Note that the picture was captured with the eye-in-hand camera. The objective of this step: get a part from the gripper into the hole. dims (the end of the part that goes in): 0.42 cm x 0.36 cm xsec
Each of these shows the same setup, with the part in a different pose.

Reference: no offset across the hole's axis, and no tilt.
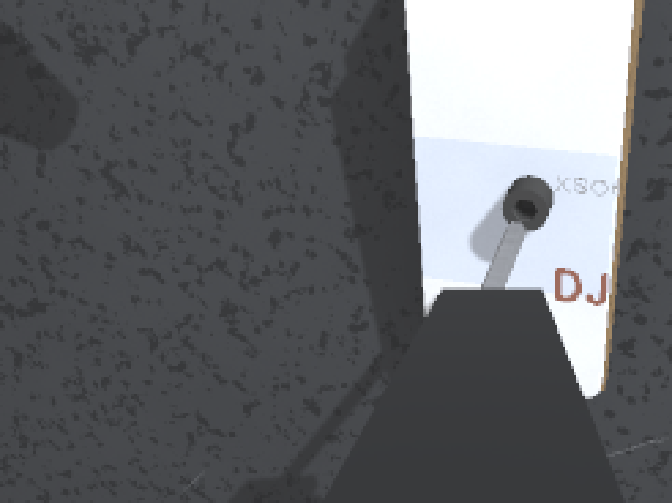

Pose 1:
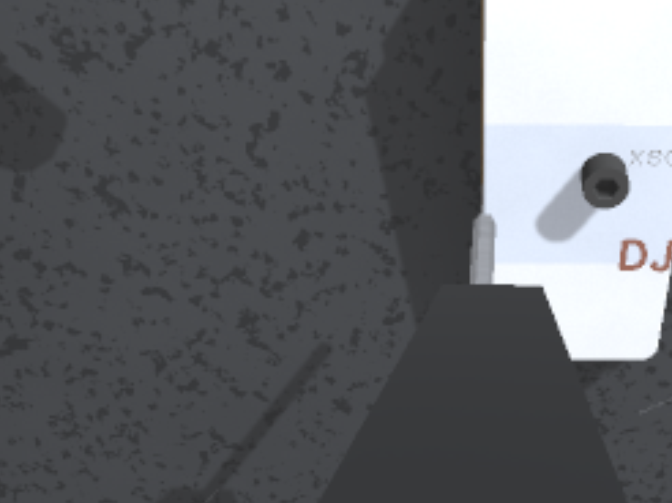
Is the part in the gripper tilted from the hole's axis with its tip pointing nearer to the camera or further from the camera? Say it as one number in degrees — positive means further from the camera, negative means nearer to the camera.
+3
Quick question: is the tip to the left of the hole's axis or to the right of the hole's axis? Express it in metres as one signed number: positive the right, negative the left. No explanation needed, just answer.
-0.024
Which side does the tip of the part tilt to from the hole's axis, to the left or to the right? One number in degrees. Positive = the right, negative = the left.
+2
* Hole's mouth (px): [606, 188]

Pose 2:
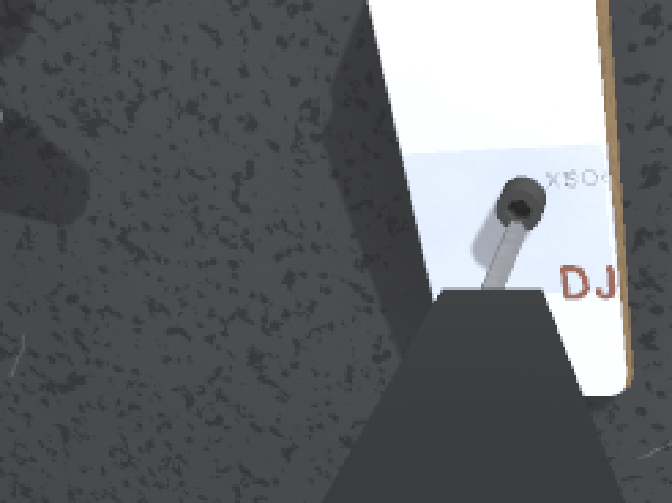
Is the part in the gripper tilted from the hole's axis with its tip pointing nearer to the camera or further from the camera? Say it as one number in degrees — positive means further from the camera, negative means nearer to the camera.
-2
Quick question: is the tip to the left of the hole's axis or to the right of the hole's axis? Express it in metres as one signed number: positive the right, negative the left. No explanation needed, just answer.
+0.001
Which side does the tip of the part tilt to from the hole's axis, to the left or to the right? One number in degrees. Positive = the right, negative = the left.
+1
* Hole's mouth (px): [518, 211]
